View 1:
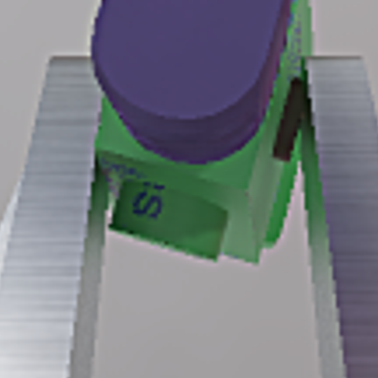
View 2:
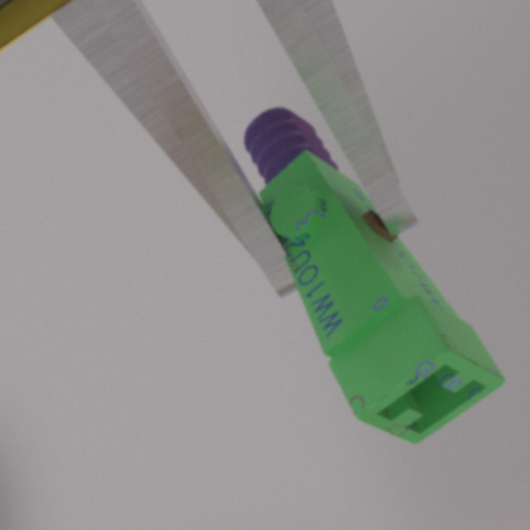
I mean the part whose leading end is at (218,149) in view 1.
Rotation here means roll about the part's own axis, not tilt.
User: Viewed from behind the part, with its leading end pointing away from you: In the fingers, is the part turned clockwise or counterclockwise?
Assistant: Clockwise
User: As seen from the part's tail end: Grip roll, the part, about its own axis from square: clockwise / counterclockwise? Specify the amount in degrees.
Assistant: Clockwise, 16°
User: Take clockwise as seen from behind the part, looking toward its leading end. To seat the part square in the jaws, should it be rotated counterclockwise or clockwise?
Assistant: Counterclockwise
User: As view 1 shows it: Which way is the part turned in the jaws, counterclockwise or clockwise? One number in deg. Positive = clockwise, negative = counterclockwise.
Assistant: +16
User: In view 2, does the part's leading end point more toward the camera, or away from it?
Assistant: Toward
